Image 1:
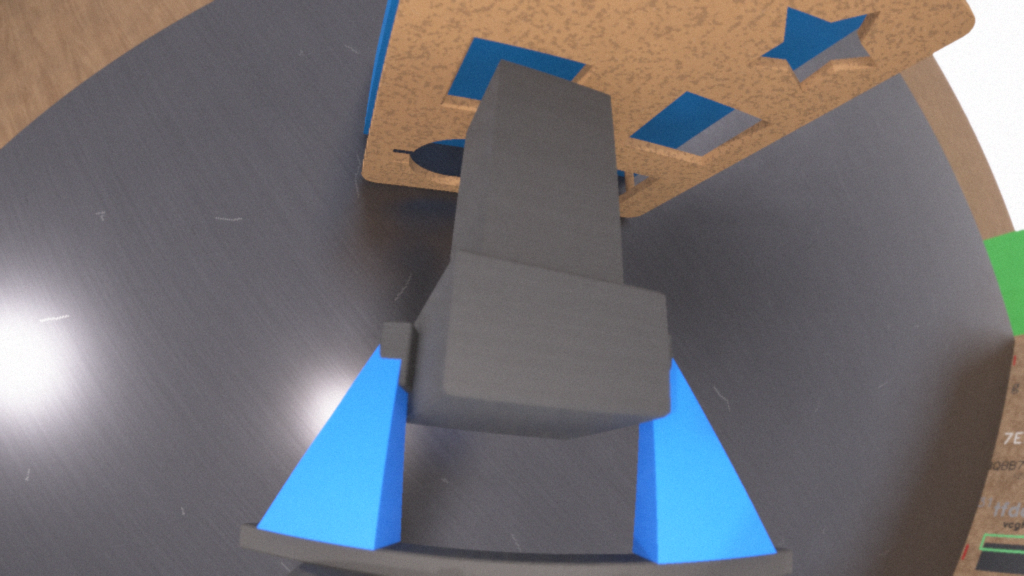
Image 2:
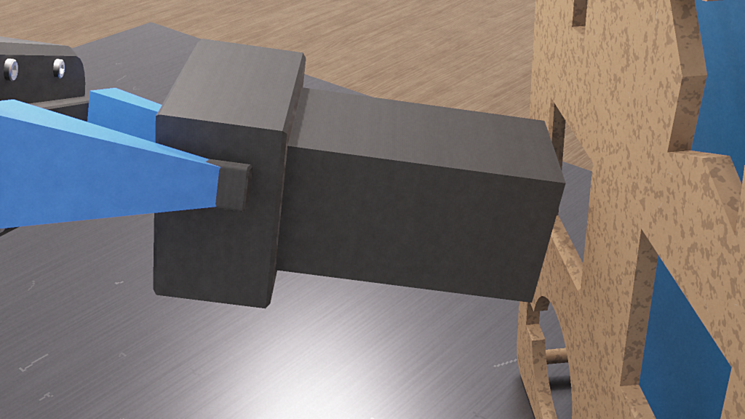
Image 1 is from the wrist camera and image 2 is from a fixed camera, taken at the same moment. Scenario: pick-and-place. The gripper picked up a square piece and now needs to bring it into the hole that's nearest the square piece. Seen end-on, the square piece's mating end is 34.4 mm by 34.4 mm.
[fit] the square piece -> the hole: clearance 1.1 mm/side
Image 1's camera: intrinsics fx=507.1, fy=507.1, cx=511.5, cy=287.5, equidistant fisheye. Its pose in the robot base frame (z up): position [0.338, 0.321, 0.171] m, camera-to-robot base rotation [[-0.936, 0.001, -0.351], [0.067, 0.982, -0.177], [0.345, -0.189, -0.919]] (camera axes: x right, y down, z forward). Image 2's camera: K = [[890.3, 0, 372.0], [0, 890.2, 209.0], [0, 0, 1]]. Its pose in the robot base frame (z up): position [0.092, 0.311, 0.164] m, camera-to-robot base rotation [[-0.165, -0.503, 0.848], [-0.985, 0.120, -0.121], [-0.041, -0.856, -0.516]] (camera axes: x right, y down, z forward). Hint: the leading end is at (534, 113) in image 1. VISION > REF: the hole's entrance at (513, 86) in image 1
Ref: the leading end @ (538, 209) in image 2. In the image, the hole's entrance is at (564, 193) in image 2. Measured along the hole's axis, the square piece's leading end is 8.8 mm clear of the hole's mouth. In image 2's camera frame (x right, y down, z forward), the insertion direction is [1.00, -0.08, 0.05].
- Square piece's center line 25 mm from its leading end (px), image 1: (532, 177)
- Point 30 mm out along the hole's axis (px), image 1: (513, 171)
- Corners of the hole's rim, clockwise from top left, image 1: (474, 39), (593, 67), (544, 123), (443, 104)
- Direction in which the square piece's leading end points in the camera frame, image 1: [0.05, -0.92, 0.40]
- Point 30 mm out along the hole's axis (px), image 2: (452, 202)
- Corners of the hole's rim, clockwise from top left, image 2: (551, 101), (591, 164), (579, 290), (543, 216)
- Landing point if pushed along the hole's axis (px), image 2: (572, 206)
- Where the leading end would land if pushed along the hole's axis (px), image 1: (534, 90)

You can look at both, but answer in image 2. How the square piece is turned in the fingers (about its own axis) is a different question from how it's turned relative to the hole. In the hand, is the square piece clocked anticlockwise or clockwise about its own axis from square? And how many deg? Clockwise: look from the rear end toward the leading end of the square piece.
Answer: 21.0 deg clockwise

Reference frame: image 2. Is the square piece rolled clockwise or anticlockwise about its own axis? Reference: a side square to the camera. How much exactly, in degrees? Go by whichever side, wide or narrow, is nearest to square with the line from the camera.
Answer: 28.8 deg clockwise

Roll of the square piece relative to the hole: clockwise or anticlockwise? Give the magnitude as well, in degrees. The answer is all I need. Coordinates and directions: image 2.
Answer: 0.3 deg anticlockwise

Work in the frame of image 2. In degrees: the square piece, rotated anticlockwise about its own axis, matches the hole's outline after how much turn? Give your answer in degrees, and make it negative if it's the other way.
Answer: -0.3

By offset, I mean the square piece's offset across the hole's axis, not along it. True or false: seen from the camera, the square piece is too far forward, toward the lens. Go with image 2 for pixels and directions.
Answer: True

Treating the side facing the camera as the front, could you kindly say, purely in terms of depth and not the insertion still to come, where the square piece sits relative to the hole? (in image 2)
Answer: In front of it

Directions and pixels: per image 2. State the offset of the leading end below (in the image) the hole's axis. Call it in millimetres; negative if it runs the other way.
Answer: 3.6

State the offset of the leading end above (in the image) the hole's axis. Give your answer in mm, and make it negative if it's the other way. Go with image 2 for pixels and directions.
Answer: -3.6

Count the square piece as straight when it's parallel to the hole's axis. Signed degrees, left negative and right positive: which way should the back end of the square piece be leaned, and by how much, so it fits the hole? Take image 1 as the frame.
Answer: +2.3°

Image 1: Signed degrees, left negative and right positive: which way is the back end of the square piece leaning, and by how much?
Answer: -2.3°

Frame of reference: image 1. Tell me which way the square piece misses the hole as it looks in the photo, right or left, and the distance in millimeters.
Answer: Right, 6.5 millimeters

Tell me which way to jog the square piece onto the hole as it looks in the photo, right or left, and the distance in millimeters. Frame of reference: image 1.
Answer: Left, 6.5 millimeters

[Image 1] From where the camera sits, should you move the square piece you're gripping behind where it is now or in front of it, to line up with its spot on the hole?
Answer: In front

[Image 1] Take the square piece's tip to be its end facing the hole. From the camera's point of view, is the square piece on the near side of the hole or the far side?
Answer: The far side.
